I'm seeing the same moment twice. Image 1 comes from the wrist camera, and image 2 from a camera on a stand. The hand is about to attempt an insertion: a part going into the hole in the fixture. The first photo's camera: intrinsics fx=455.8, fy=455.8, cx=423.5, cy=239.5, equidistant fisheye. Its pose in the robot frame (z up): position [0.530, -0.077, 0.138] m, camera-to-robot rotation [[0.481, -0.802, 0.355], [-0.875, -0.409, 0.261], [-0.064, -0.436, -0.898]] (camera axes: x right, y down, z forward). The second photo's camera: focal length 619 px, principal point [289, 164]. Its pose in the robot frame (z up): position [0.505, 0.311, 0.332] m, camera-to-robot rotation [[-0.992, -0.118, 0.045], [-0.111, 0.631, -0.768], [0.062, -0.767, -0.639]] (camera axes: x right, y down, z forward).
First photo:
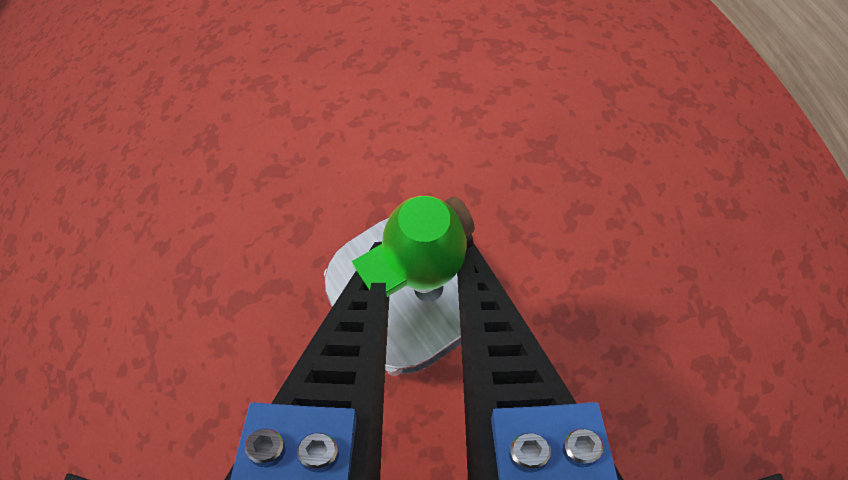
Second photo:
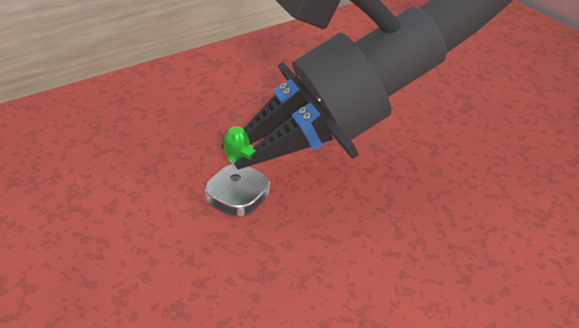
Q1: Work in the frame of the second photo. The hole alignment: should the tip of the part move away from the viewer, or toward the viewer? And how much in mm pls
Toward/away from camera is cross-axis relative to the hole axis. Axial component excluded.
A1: away, 0.4 mm

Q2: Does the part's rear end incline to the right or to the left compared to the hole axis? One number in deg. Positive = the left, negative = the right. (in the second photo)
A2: +1

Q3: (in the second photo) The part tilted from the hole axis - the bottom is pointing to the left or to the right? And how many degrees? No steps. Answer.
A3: right, 1°

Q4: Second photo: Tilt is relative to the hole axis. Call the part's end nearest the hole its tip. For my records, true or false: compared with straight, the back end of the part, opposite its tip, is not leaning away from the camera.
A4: False

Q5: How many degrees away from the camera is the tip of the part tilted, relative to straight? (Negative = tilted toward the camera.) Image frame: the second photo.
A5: -3°
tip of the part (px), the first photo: [424, 280]
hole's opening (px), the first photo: [428, 288]
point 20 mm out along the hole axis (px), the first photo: [424, 261]
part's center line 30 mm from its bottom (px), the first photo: [424, 231]
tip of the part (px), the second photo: [237, 169]
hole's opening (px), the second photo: [235, 177]
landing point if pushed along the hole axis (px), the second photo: [236, 178]
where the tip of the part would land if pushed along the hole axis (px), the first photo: [426, 290]

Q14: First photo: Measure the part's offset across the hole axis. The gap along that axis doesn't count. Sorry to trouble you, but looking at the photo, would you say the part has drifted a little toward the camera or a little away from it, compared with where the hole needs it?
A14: toward
